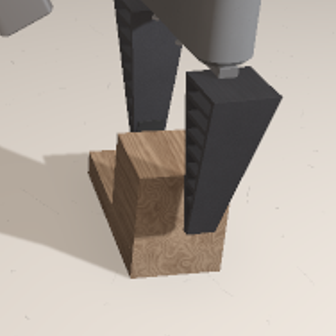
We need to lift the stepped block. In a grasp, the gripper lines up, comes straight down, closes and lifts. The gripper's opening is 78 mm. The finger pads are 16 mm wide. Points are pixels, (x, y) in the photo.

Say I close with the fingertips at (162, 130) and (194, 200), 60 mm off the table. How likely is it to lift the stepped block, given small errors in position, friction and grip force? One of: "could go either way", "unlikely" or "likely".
likely
